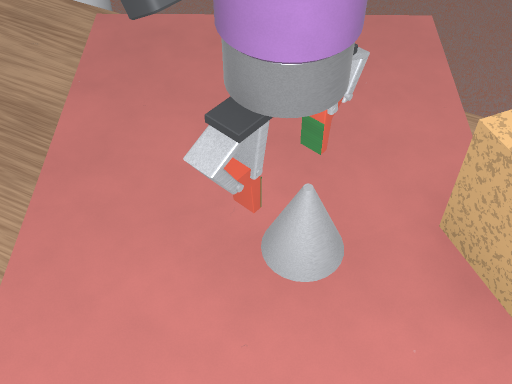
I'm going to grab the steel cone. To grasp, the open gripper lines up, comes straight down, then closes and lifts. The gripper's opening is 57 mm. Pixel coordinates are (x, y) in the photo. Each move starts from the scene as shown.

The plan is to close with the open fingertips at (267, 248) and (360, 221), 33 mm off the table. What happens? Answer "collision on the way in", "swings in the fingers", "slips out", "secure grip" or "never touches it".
slips out

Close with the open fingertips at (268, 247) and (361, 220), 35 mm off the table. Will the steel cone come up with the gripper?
No
